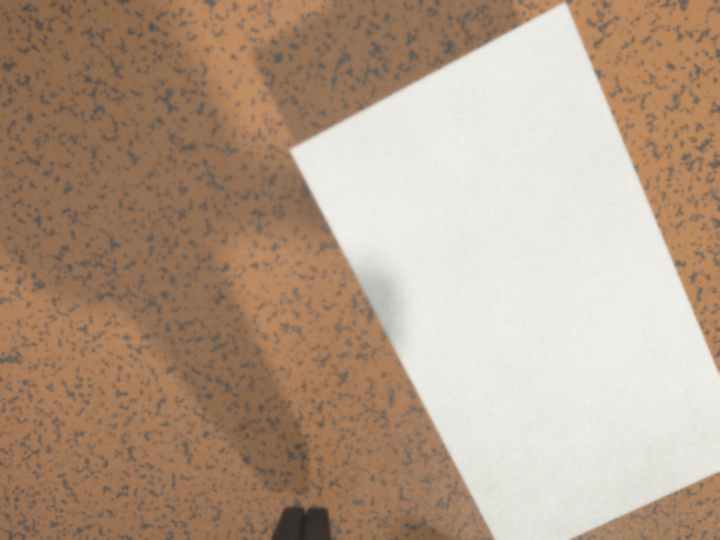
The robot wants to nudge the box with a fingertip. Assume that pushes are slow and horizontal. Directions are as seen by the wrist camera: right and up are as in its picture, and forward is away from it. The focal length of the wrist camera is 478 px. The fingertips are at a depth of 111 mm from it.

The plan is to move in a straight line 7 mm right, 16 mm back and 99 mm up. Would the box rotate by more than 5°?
Yes

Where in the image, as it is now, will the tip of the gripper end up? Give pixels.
[330, 77]

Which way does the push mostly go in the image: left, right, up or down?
up

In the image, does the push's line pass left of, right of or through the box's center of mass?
Left of it
